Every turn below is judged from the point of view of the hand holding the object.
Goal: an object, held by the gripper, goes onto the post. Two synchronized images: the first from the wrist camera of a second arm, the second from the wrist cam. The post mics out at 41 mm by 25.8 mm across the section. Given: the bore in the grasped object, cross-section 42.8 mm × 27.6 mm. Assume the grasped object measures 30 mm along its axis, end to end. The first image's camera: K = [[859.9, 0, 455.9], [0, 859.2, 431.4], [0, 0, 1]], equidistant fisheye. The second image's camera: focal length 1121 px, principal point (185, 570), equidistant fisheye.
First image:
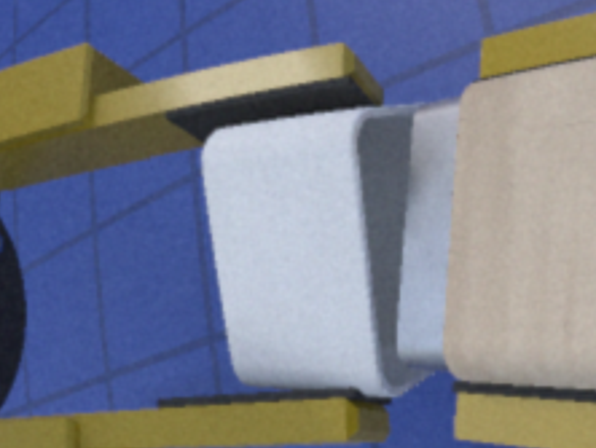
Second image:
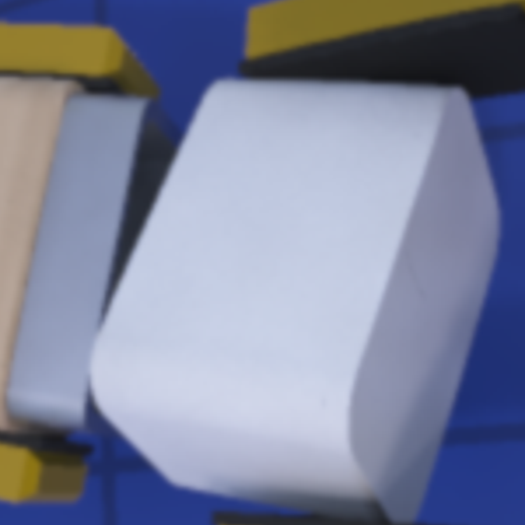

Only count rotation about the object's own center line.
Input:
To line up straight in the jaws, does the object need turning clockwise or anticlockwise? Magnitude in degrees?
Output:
22° anticlockwise
